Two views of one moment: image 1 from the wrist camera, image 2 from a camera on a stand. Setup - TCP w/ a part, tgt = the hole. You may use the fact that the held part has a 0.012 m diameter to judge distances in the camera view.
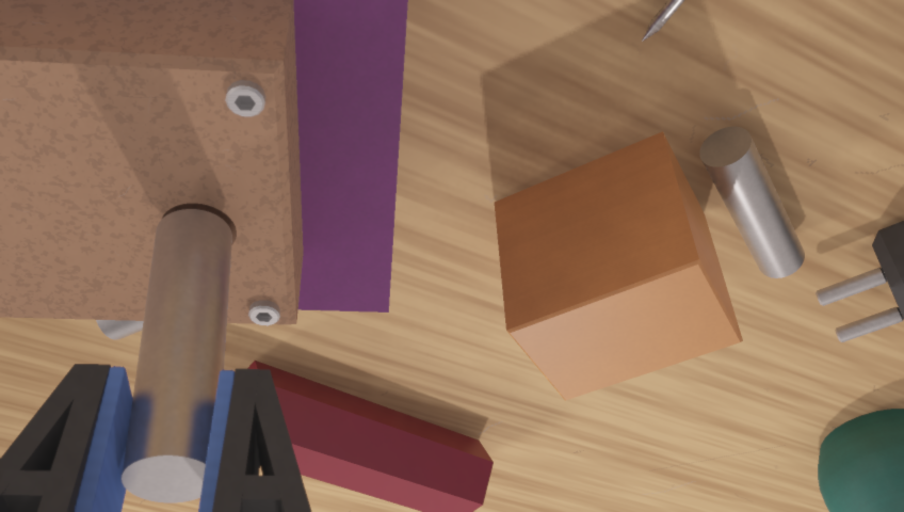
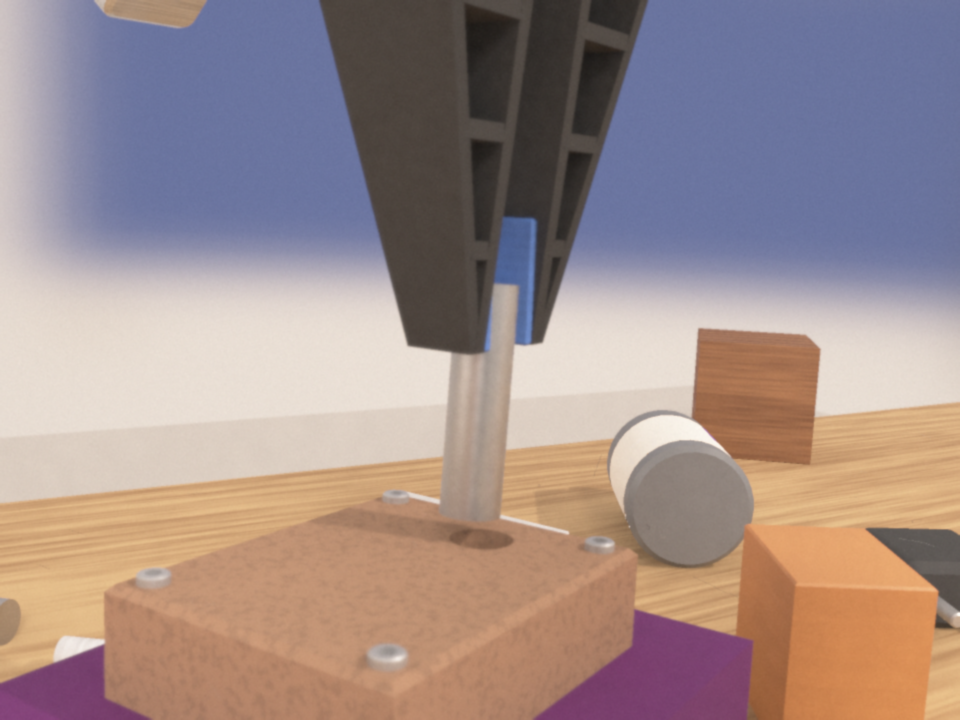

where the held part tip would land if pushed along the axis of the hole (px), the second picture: x=468, y=535
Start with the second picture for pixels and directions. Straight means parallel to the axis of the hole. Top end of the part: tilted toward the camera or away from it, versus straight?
Away
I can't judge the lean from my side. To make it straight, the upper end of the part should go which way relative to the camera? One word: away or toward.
toward
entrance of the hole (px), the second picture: x=481, y=539
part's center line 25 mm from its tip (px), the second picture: x=479, y=385
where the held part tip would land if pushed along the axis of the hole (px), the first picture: x=198, y=216
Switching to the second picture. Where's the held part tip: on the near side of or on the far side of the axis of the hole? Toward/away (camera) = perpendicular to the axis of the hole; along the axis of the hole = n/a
far side
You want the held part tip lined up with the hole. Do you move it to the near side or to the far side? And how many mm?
near side, 2 mm
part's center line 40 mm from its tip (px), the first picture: x=172, y=449
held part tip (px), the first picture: x=194, y=235
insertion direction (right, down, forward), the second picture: [-0.04, 0.99, 0.15]
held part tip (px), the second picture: x=469, y=513
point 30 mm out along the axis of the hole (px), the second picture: x=488, y=385
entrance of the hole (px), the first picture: x=198, y=230
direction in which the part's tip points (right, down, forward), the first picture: [-0.11, -0.74, 0.67]
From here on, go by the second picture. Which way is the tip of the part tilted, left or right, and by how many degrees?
Left, 2.0 degrees
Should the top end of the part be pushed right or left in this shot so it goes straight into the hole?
Left.
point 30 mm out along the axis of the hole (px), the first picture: x=169, y=376
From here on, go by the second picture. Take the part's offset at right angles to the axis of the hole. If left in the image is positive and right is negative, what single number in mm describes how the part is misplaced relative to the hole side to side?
+2 mm
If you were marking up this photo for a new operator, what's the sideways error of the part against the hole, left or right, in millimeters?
Left, 2 mm
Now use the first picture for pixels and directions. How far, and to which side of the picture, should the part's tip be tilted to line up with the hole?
3.9° to the right
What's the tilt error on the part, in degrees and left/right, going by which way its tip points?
3.9° left
